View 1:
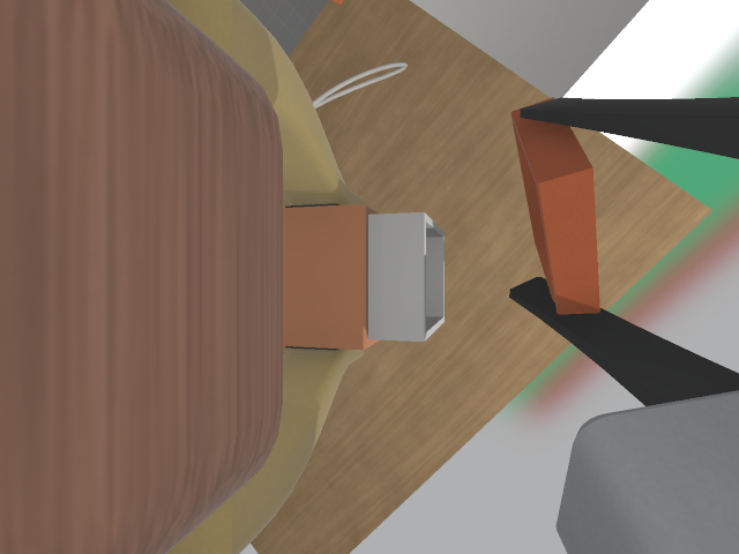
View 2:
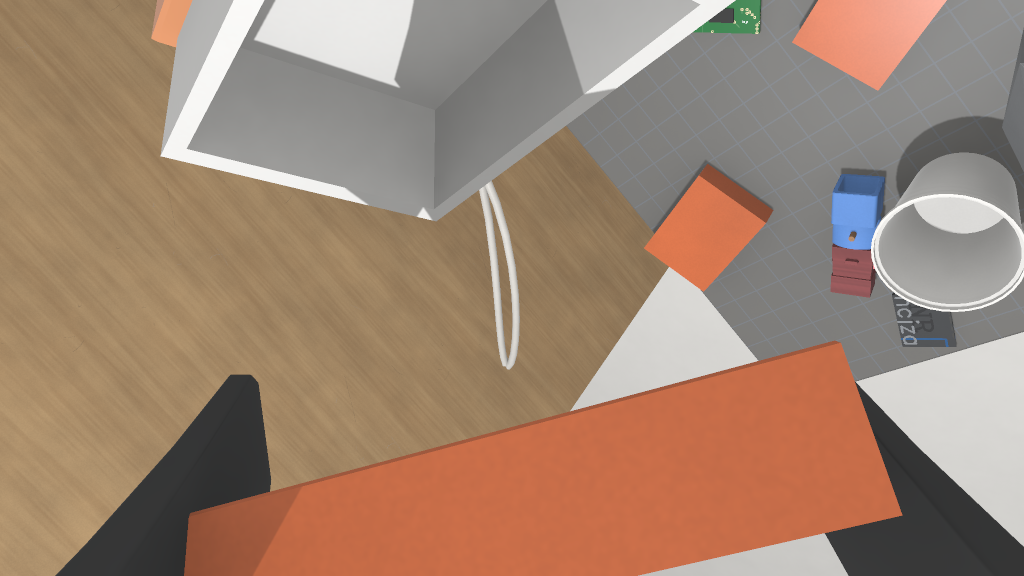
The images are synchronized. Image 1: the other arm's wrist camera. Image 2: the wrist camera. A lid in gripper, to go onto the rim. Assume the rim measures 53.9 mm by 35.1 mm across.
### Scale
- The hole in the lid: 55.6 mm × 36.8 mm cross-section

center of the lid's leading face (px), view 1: (535, 220)
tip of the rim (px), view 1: (436, 276)
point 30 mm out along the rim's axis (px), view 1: (532, 276)
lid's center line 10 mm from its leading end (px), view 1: (567, 212)
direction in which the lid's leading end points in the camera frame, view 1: [-0.92, 0.22, 0.32]
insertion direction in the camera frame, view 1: [-0.96, 0.00, 0.27]
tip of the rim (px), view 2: (407, 86)
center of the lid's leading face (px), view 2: (522, 439)
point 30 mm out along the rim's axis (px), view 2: (399, 391)
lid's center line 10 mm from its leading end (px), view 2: (546, 535)
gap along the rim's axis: 3.16 cm
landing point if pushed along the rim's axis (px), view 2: (516, 171)
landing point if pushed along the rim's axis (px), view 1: (439, 223)
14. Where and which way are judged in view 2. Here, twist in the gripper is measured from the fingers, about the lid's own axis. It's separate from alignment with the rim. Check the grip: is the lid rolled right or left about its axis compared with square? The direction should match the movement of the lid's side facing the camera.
left
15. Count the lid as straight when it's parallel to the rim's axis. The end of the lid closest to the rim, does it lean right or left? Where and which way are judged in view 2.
It leans left.
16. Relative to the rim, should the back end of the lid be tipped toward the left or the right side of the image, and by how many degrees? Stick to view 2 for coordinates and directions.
Toward the left side, 13 degrees
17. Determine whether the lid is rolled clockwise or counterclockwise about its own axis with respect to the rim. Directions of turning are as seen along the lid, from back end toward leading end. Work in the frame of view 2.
clockwise
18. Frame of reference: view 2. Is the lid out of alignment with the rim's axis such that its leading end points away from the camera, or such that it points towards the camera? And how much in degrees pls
4° towards
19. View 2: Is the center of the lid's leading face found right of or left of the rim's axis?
right
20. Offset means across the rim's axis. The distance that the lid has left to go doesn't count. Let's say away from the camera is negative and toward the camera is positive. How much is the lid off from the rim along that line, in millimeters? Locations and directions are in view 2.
-17.5 mm
